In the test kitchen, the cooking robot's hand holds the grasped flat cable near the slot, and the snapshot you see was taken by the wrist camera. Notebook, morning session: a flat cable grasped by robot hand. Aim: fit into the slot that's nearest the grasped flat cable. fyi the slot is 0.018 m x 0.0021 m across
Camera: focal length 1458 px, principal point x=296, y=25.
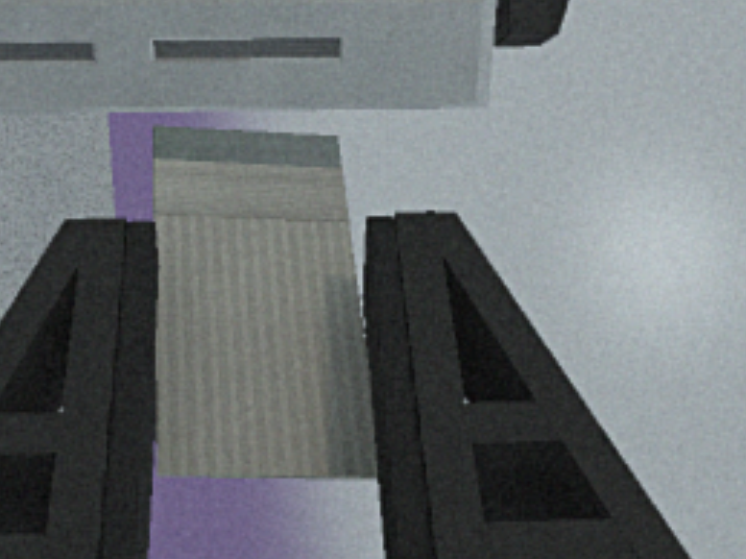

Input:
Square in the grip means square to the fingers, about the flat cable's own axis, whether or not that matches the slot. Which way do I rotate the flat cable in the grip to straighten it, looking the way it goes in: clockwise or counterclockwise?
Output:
counterclockwise
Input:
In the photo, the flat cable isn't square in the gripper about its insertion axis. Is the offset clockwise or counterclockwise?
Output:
Clockwise
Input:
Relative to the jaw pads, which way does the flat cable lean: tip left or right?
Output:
Left
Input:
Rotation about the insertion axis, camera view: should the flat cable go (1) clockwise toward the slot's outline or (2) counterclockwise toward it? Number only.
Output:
2
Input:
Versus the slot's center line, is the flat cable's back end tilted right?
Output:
Yes
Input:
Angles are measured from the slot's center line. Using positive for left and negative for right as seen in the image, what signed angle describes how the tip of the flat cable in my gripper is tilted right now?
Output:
3°
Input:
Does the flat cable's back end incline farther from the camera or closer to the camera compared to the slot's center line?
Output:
Farther
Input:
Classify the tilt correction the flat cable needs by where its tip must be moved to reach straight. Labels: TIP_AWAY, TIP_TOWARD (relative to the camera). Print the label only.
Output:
TIP_AWAY
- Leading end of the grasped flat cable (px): x=245, y=133
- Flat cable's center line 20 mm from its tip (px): x=259, y=317
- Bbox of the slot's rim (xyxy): [153, 40, 339, 60]
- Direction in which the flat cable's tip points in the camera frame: [-0.08, -0.68, 0.73]
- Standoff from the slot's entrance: 11.7 mm
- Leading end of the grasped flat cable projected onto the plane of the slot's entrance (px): x=245, y=70
